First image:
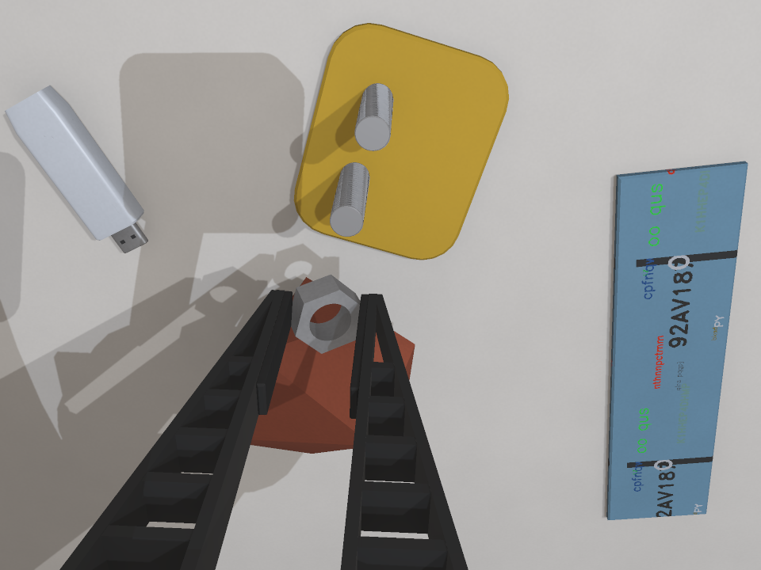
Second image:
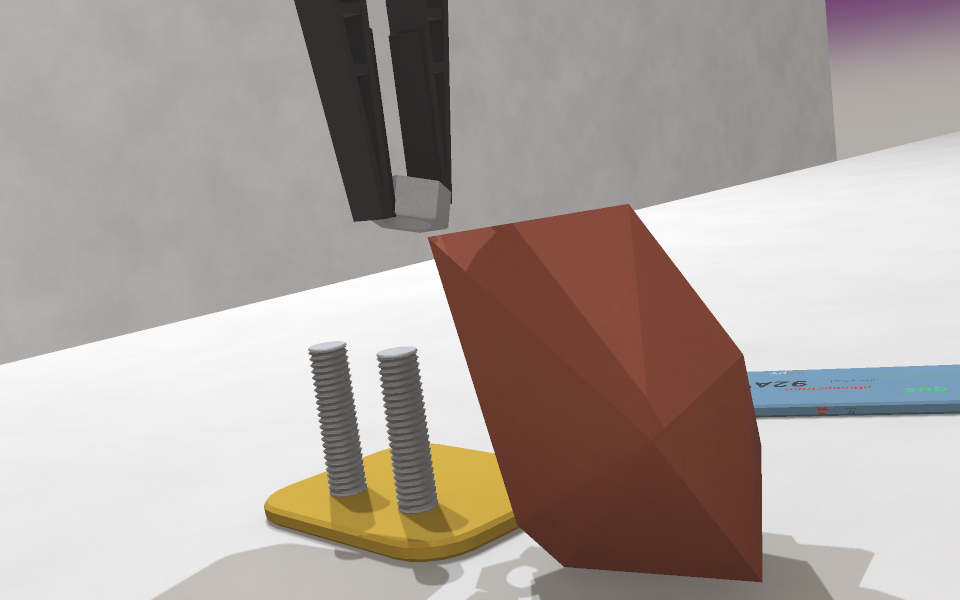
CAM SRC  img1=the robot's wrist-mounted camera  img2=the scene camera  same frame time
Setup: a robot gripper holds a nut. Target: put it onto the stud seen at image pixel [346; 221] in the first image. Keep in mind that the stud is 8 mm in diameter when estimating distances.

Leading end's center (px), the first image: (321, 305)
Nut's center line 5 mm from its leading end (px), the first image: (328, 317)
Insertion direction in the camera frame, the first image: [0.03, -0.48, 0.88]
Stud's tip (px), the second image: (396, 350)
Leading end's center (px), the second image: (407, 223)
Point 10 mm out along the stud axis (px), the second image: (389, 298)
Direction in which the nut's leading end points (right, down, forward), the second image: [-0.08, 0.98, -0.15]
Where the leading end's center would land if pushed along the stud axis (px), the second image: (425, 354)
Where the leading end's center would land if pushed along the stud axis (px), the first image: (332, 254)
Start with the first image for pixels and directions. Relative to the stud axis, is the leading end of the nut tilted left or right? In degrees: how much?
Left, 21°
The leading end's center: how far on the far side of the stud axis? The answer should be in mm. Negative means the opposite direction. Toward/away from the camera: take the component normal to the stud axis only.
8.9
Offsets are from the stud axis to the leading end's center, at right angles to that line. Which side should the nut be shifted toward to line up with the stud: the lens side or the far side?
the lens side
